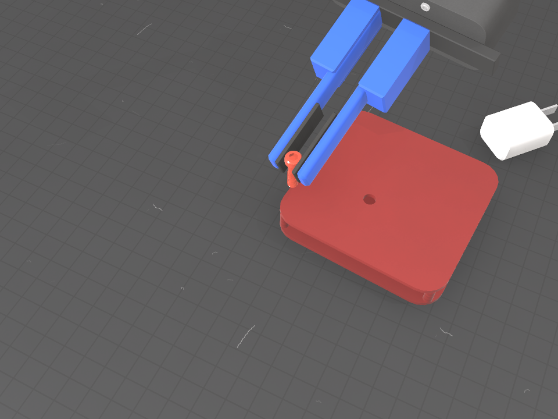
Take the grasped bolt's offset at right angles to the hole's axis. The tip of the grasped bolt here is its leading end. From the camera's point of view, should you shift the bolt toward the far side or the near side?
The near side
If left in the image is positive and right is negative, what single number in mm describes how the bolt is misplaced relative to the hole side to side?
+43 mm
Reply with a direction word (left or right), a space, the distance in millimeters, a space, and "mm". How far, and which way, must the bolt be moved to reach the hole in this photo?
right 43 mm
